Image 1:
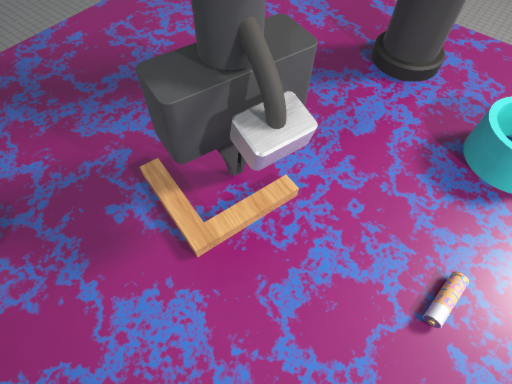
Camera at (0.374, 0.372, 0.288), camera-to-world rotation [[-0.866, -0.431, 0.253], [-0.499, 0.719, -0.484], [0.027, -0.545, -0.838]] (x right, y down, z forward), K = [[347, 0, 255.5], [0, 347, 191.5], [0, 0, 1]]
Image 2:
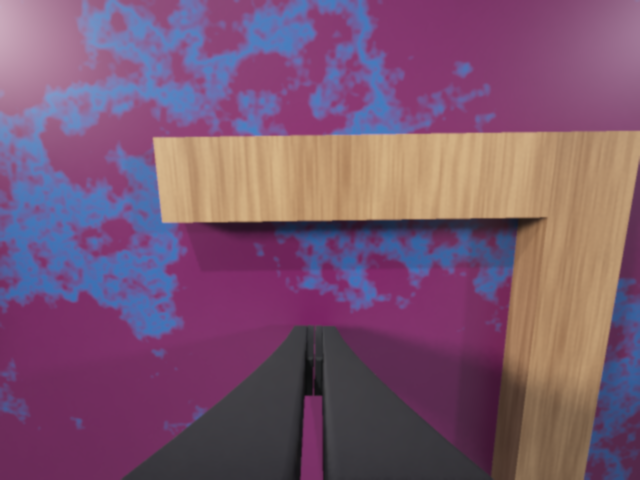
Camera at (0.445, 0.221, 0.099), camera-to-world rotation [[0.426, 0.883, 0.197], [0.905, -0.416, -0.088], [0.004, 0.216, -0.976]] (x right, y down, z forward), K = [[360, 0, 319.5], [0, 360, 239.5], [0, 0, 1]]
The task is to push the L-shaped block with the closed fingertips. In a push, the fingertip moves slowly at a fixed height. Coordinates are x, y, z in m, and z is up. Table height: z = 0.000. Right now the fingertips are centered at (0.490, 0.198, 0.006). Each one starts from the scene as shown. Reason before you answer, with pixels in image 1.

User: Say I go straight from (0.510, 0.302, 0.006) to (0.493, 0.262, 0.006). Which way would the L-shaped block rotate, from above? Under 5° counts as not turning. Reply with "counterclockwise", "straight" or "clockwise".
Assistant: Center of mass: (211, 206)
Path: (152, 242) to (196, 216)
Looking along the push, its line passes 0.001 m right of the center of mass.
That leaves almost no lever to turn it.
Answer: straight

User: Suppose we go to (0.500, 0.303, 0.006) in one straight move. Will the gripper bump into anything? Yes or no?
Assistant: Path of the gripper's tip: (235, 171) to (161, 248)
Height above the table: 0.006 m to 0.006 m
After 0.054 m, a finger hits the L-shaped block at (196, 212).
Answer: Yes

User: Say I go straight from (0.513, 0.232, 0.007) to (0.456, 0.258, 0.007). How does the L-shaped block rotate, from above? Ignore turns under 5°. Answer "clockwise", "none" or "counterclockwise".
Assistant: Center of mass: (211, 206)
Path: (197, 184) to (232, 231)
Looking along the push, its line passes 0.001 m left of the center of mass.
That leaves almost no lever to turn it.
Answer: none

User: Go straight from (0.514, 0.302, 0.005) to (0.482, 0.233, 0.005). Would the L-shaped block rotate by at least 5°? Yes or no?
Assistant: Center of mass: (211, 206)
Path: (150, 241) to (222, 199)
Looking along the push, its line passes 0.001 m left of the center of mass.
That leaves almost no lever to turn it.
Answer: No

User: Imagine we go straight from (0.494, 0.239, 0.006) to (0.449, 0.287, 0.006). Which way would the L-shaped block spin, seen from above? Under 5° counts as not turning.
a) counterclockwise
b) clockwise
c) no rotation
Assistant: Center of mass: (211, 206)
Path: (209, 198) to (221, 261)
Looking along the push, its line passes 0.001 m right of the center of mass.
That leaves almost no lever to turn it.
Answer: c
